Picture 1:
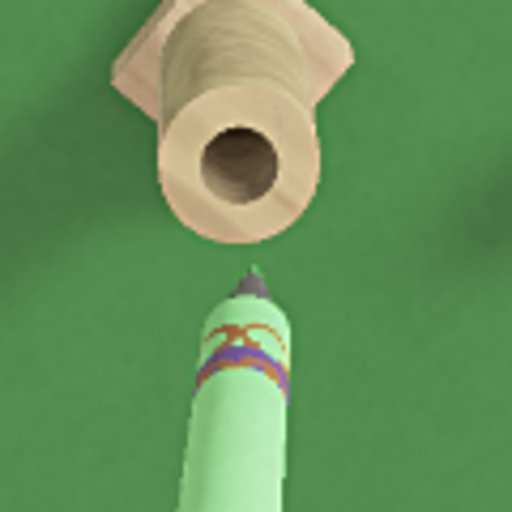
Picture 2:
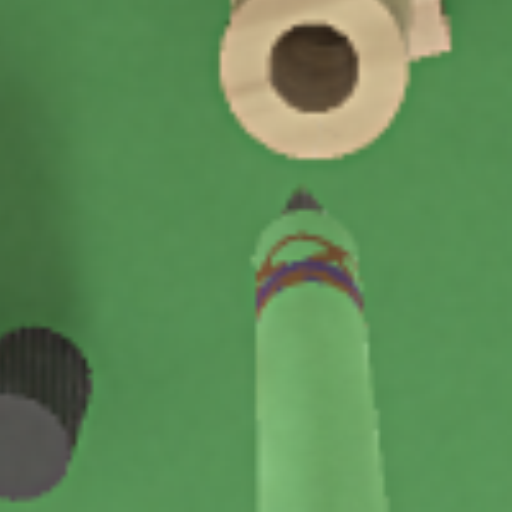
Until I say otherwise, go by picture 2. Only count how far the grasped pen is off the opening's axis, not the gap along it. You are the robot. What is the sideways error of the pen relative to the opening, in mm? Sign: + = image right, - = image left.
+0.9 mm

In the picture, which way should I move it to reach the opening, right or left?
left

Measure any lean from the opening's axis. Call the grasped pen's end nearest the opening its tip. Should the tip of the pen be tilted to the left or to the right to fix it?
The tip should be tilted to the right.

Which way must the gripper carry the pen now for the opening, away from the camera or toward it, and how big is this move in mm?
Toward the camera, 1.1 mm.

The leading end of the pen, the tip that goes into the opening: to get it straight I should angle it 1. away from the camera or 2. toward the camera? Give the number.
2

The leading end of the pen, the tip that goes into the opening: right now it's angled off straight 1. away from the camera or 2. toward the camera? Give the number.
1
